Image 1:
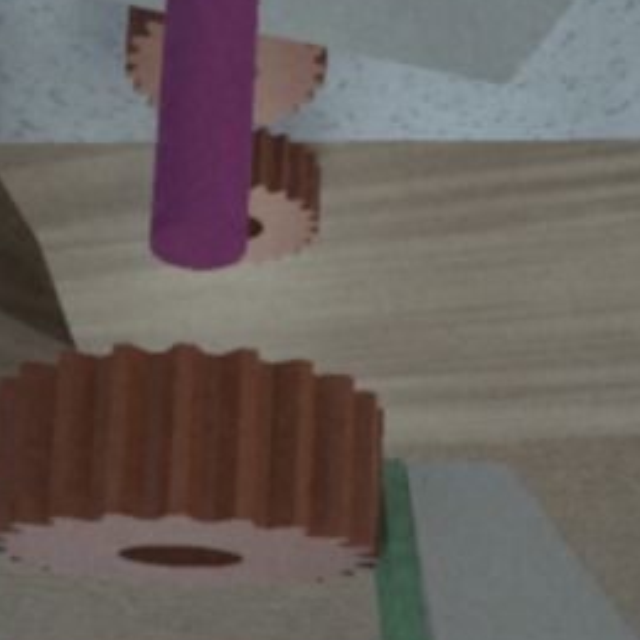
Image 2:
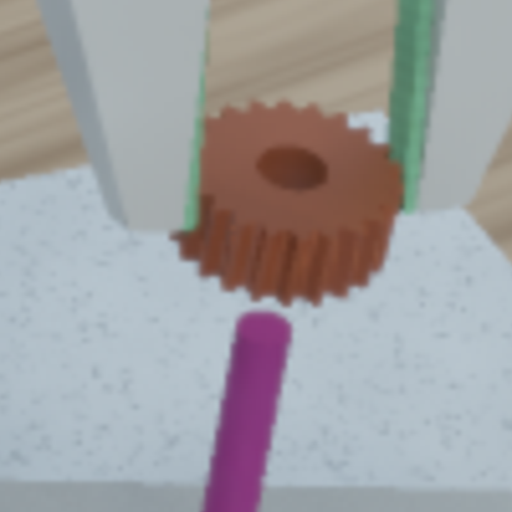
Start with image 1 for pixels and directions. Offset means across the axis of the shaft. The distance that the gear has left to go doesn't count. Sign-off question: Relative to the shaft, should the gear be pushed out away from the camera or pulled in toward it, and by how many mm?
Out away from the camera, 1 mm

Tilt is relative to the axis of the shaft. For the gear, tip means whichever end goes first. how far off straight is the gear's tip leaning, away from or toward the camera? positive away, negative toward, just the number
-4°

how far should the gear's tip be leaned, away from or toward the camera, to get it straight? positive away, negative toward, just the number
+4°

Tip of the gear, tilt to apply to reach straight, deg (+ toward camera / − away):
-4°
